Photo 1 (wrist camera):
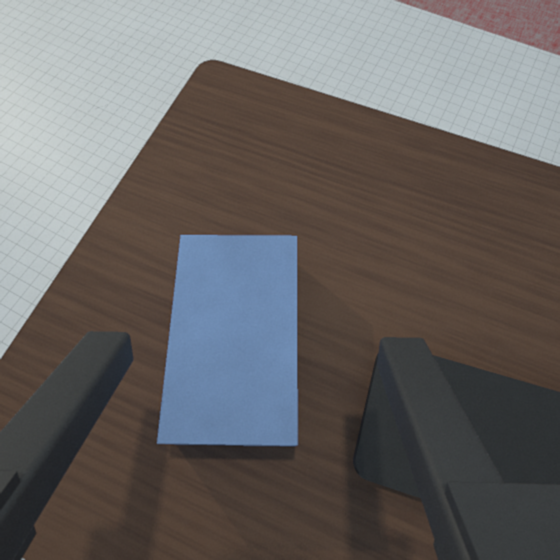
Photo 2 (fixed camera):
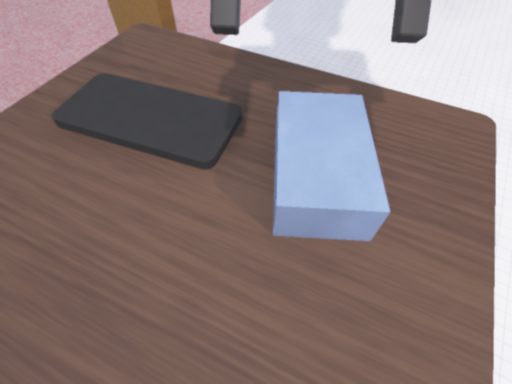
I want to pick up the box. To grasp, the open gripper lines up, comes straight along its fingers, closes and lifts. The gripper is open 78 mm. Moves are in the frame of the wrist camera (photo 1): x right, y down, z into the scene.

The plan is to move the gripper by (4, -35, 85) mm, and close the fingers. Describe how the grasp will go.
A finger hits the box on the way in.
